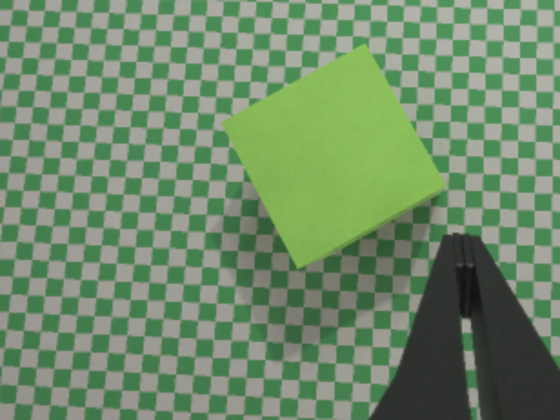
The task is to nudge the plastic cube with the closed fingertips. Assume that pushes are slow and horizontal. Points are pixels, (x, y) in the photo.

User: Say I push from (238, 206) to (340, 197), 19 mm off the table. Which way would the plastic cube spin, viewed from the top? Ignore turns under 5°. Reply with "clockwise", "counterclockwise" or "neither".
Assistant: counterclockwise
